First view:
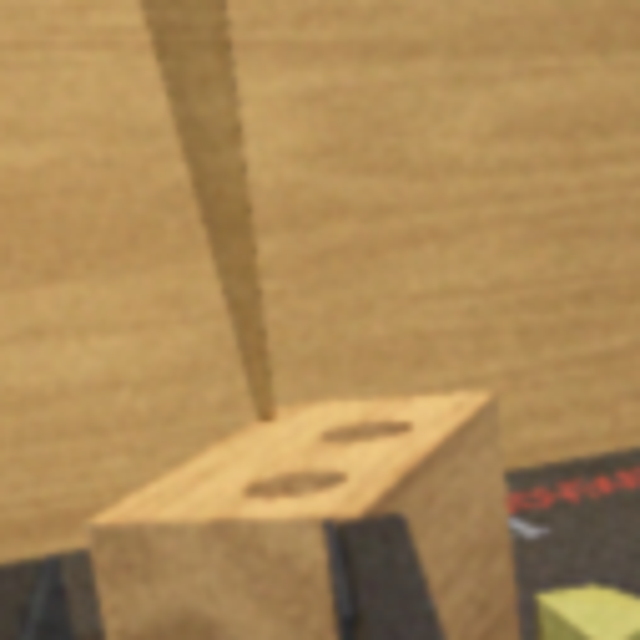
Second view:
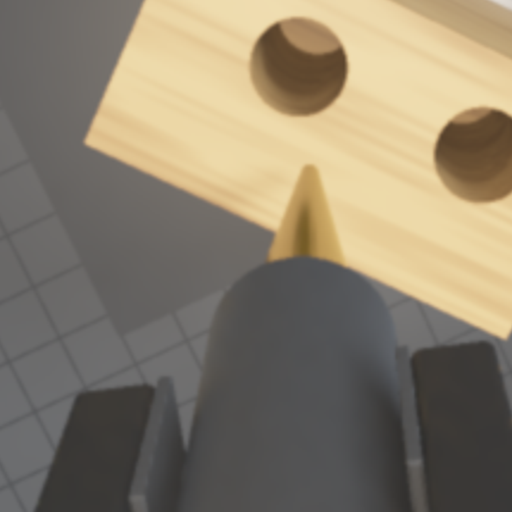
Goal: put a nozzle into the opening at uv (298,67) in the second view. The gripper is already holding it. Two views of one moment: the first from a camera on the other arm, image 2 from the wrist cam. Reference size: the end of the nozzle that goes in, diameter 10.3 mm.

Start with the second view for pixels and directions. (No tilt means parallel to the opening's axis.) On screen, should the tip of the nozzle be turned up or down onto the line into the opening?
down
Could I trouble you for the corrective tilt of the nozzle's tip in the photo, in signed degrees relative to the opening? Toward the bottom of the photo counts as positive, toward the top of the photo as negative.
+3°
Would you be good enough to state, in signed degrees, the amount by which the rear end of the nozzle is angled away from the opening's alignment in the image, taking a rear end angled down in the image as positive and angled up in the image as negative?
+3°
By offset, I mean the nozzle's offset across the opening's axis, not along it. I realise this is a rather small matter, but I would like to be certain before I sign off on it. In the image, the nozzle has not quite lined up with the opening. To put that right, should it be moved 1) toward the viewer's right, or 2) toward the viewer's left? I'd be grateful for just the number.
2
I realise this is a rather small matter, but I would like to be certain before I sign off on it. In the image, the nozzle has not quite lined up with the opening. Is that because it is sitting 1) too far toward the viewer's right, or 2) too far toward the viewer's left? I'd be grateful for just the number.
1
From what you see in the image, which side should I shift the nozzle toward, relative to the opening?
The left
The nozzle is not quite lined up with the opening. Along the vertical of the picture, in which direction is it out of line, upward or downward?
Downward
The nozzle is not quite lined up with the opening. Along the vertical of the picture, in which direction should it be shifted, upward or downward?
Upward
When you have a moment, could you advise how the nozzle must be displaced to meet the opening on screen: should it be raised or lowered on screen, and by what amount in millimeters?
Raised, 11.0 mm
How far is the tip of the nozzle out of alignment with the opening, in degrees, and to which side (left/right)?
2 degrees, left
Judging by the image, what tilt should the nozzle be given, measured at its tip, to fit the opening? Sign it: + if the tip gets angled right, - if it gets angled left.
2°
